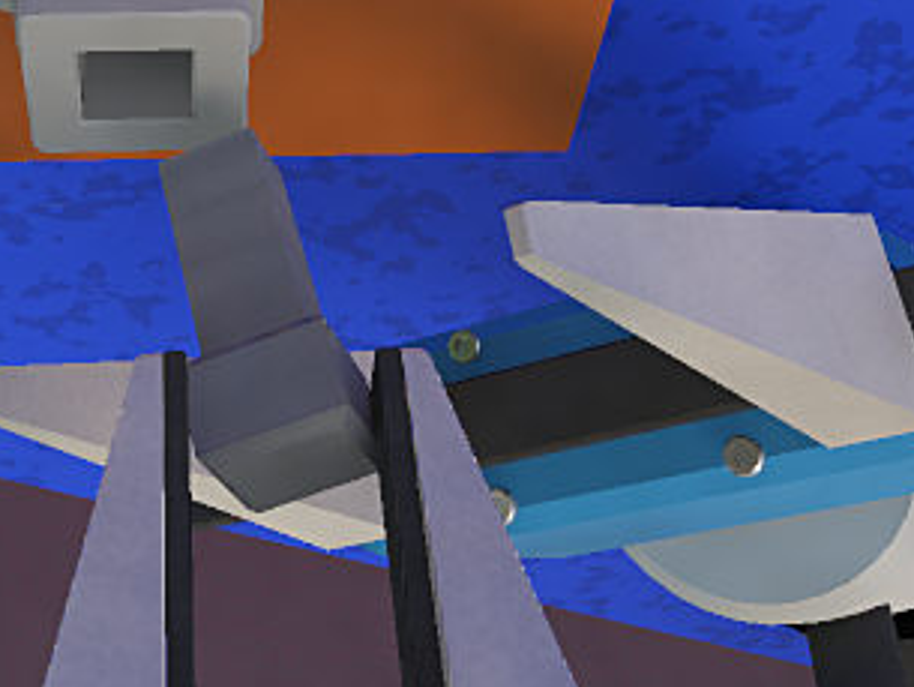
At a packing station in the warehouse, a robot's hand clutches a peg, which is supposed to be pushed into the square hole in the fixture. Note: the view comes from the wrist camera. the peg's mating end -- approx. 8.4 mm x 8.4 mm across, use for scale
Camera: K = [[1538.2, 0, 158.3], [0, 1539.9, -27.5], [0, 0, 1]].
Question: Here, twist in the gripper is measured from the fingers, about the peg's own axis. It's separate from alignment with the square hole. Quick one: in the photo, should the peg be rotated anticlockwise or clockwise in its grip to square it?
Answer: It should be rotated clockwise in its grip.
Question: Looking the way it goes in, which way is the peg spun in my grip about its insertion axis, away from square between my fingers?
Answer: Counterclockwise
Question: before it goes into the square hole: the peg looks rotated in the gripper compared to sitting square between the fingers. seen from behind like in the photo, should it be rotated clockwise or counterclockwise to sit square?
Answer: clockwise
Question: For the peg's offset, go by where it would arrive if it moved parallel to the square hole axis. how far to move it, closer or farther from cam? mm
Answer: closer, 4.3 mm
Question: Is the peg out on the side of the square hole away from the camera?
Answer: Yes
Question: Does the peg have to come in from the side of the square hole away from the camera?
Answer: Yes
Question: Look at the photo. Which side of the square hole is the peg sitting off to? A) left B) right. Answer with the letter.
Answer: B
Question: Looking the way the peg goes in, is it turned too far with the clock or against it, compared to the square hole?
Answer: Against it
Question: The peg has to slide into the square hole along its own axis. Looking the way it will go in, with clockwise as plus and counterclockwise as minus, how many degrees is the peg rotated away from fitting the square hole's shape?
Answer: -20°
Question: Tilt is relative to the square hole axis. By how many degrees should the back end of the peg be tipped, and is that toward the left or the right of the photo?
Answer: 10°, toward the left.
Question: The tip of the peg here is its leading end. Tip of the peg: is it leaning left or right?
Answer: Left.
